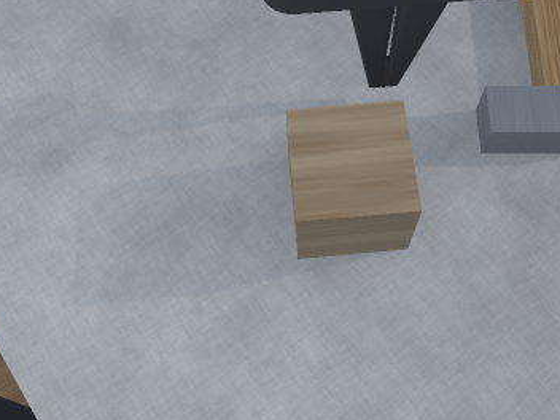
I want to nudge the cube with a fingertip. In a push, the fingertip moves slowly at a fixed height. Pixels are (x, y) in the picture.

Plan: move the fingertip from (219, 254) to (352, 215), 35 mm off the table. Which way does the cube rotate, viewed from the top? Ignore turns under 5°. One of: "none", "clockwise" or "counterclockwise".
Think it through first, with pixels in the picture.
In the picture, it goes mostly right.
The center of mass is at (348, 181).
The push's line passes below the center of mass.
Pushing right, below the center of mass, turns it counterclockwise.
Answer: counterclockwise
